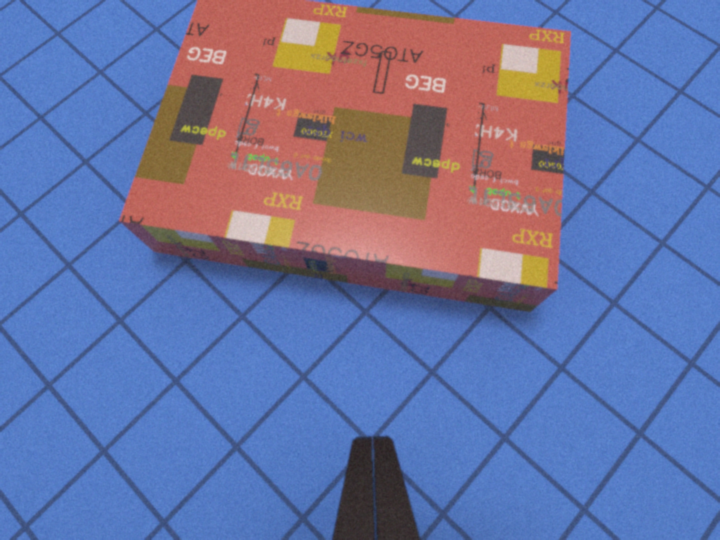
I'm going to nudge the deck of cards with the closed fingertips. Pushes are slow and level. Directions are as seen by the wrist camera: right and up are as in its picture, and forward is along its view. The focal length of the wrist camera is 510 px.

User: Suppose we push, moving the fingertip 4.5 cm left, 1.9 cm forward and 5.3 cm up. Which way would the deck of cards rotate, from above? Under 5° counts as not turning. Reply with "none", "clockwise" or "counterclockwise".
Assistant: clockwise

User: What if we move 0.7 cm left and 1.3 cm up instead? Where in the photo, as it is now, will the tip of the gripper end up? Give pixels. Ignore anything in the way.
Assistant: (339, 385)
